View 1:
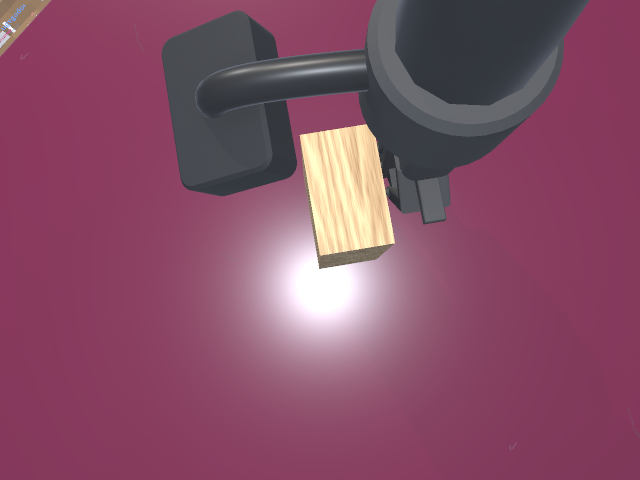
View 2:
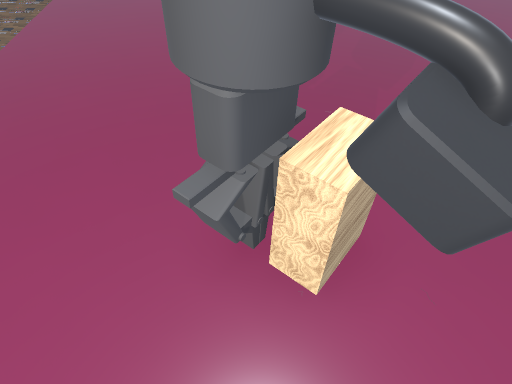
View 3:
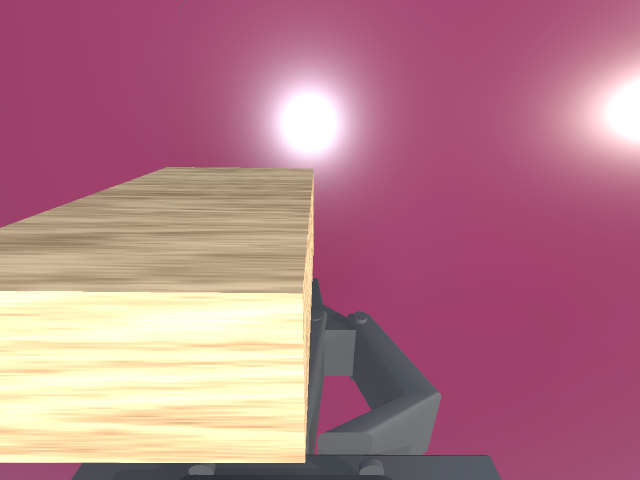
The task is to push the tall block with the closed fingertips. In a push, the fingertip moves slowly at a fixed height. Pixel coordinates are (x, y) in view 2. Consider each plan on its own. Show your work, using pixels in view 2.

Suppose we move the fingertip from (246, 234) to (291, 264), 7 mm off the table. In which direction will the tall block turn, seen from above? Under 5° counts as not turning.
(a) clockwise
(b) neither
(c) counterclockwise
Center of mass: (327, 204)
Looking along the push, its line passes 24 mm right of the center of mass.
Pushing on the right turns it counterclockwise.
Answer: c

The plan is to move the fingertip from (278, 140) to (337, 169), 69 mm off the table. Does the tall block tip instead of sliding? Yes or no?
Center of mass: (327, 204)
The push is 69 mm up, and the edge of the base is 17 mm past the center of mass.
Tipping takes table friction over about 0.2, and most tables have more.
Answer: Yes
